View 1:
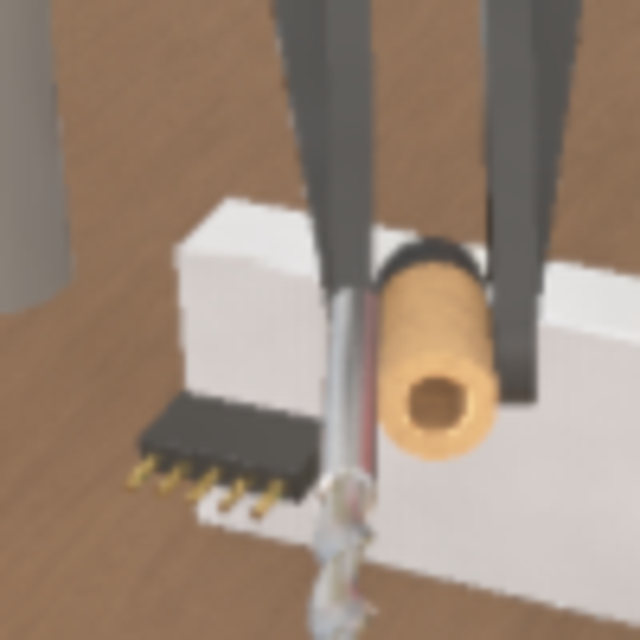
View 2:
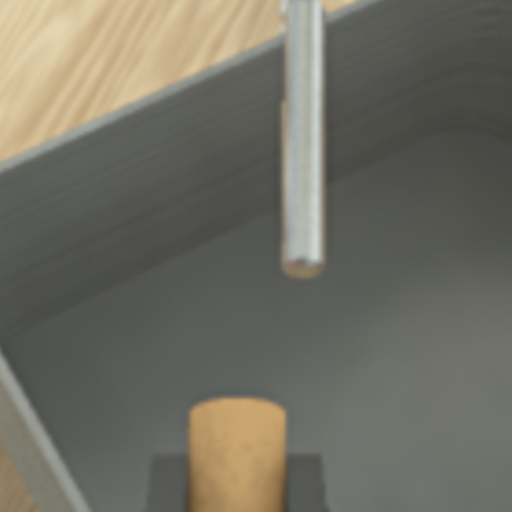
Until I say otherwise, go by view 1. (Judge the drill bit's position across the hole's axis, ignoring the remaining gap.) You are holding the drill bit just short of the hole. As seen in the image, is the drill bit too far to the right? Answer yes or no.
No

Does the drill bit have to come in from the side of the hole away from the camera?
No
